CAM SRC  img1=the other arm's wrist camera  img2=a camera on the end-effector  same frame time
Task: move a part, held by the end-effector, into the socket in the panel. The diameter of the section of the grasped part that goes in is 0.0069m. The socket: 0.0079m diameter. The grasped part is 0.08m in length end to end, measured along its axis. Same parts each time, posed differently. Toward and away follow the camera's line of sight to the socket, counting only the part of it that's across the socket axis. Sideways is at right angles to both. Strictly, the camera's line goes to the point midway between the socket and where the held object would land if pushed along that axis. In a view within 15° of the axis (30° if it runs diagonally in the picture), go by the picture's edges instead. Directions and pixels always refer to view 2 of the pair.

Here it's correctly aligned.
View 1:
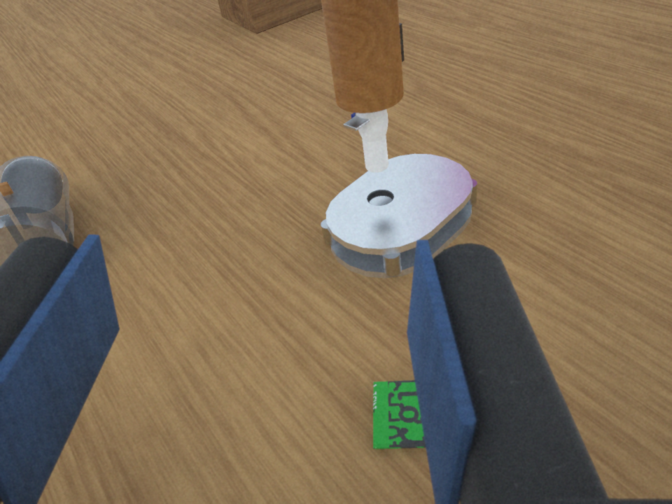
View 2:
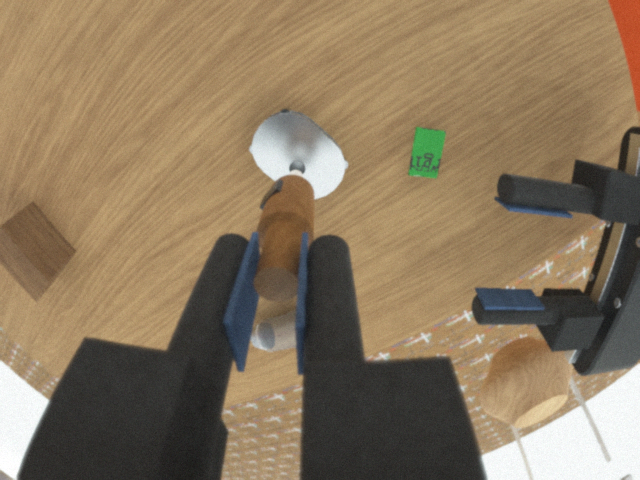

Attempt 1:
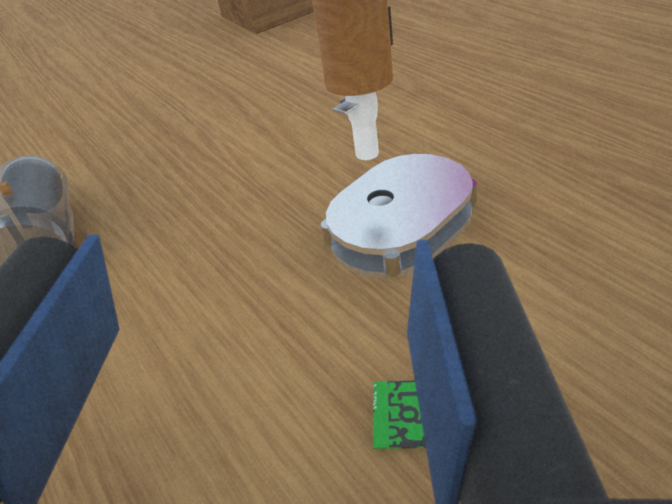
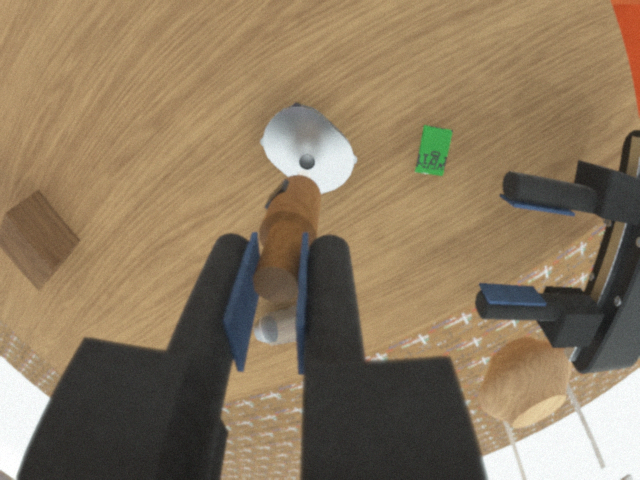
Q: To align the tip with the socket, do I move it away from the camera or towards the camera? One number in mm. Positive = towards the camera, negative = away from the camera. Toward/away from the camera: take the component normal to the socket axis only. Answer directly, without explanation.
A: +2.6

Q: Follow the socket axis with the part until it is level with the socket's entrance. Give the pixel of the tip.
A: (305,166)

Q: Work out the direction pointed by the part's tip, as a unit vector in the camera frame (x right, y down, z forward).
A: [0.05, -0.52, 0.85]

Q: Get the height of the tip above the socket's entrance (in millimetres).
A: 15.6

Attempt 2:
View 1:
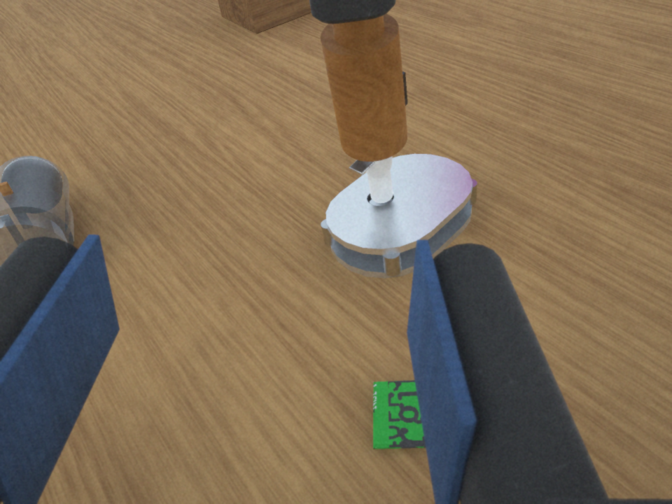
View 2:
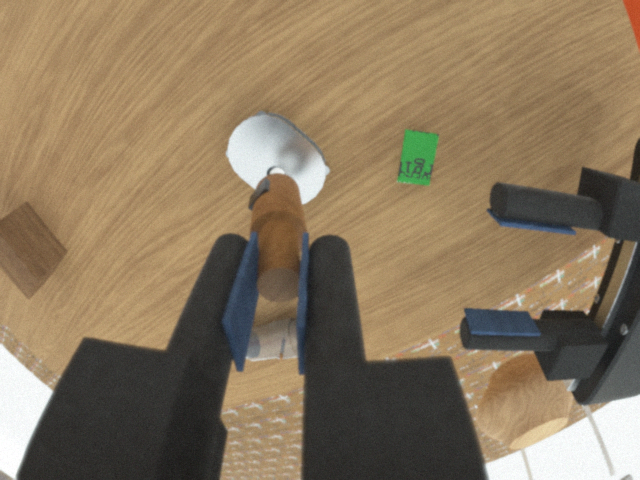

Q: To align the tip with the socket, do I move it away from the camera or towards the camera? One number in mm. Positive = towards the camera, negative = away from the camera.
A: -1.2

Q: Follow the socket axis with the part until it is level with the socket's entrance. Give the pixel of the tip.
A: (277,173)

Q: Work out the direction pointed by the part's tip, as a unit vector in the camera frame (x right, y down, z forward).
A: [-0.13, -0.54, 0.83]

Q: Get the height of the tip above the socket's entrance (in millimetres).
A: 1.8

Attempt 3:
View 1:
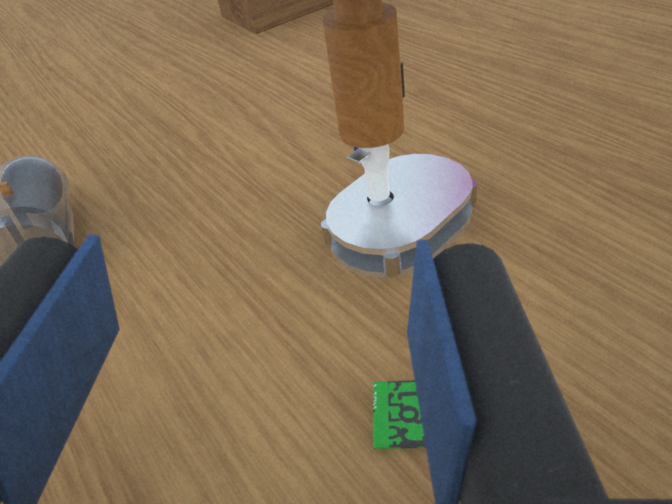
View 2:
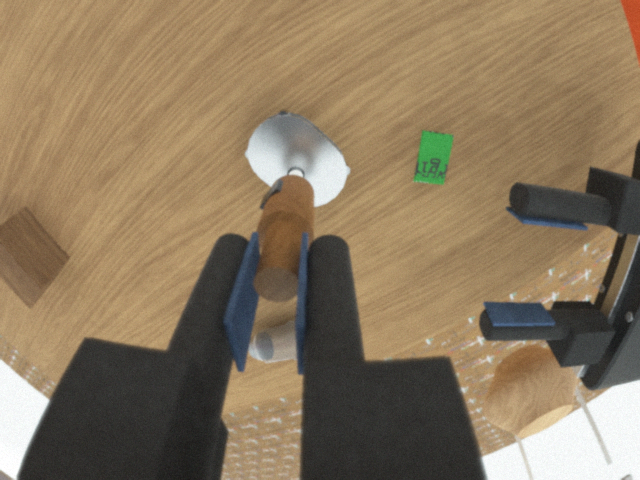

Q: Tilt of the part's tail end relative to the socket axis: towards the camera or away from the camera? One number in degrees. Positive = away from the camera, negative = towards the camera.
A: 0

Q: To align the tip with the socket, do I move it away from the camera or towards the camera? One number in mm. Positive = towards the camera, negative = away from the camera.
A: +0.4

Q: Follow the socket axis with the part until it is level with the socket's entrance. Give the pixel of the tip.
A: (295,175)

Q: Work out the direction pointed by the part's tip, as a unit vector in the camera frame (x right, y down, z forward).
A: [-0.01, -0.53, 0.85]

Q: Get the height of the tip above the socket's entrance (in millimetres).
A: 1.1

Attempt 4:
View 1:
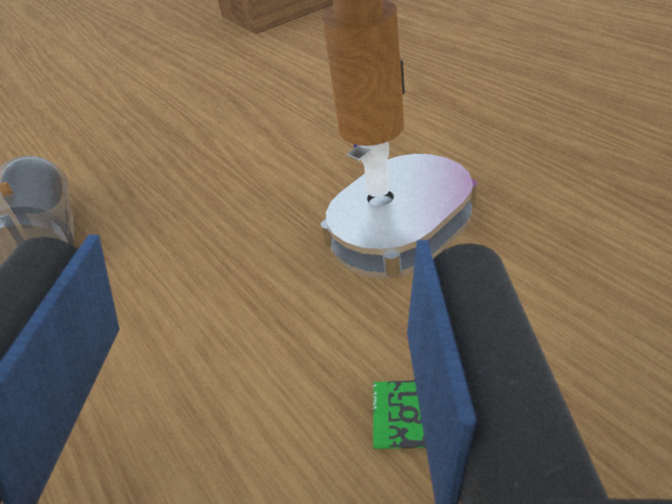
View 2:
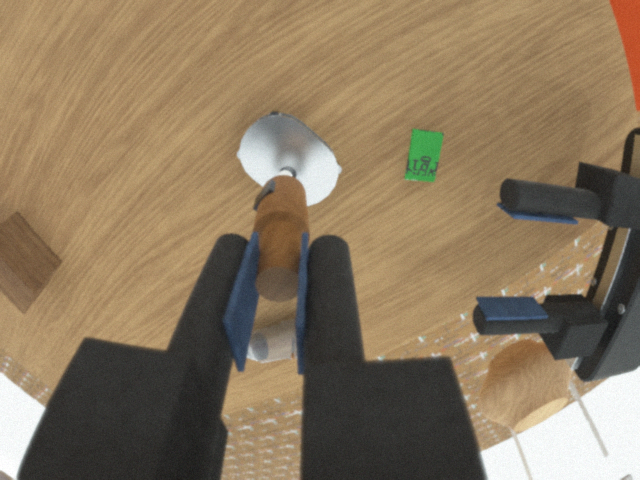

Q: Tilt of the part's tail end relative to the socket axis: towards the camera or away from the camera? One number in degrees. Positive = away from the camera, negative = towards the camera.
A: -1

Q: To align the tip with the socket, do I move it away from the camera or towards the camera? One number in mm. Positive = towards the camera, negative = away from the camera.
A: +0.7

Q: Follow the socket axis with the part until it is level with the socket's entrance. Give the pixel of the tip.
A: (285,175)

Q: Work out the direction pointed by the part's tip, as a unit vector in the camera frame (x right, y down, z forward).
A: [-0.08, -0.52, 0.85]

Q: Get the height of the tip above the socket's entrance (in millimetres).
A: 1.9

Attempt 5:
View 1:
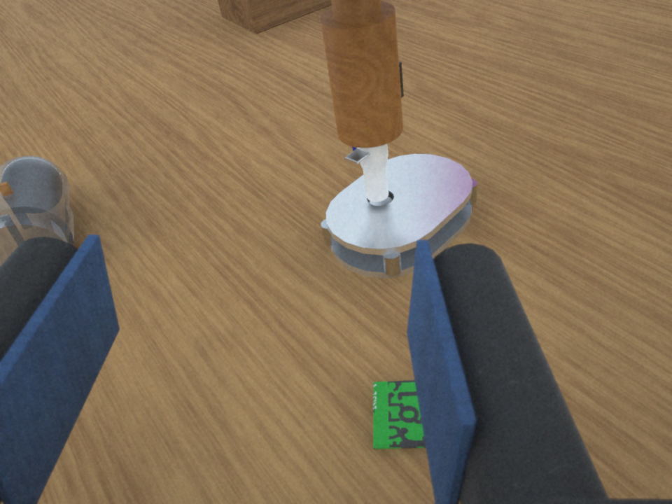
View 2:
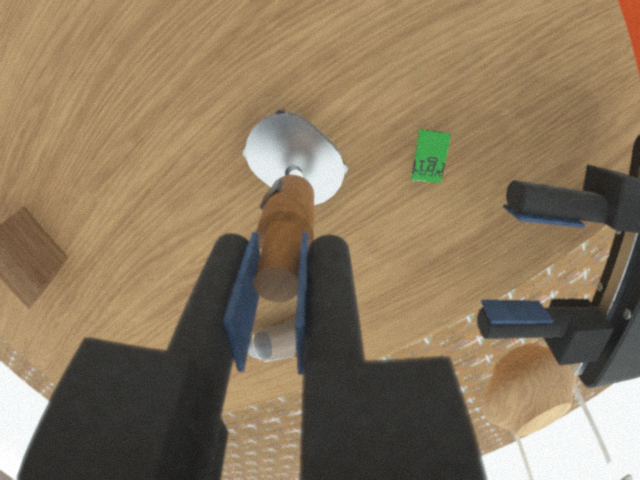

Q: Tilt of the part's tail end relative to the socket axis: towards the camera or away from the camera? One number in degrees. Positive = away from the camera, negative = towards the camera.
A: 0

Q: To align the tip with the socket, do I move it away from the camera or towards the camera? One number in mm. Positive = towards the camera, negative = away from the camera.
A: +0.6

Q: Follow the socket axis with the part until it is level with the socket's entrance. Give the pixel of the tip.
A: (295,175)

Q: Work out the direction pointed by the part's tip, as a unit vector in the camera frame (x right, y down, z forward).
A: [-0.01, -0.53, 0.85]

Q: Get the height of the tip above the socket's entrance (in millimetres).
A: 1.8
